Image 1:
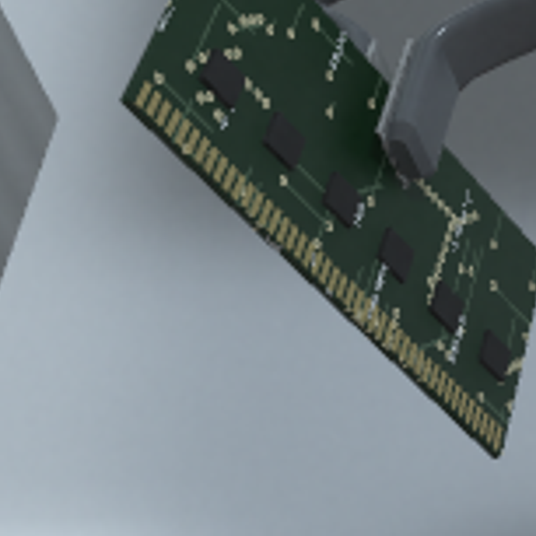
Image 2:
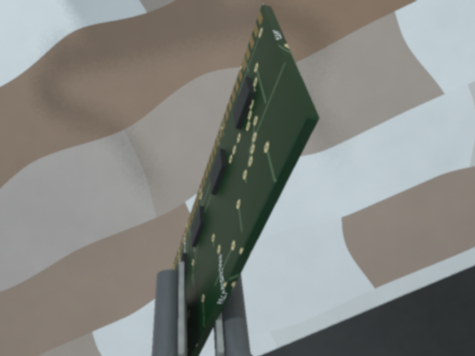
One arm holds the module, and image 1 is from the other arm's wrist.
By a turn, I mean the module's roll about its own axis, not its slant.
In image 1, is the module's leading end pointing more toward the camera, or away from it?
Toward

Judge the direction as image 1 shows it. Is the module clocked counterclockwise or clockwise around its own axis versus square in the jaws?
Counterclockwise

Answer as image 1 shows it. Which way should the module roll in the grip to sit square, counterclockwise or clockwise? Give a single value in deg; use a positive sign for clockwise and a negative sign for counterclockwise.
16

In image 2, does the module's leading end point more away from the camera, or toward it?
Away

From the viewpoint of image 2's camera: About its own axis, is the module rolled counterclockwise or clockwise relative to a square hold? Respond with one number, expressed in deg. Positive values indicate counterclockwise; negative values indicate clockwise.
-16
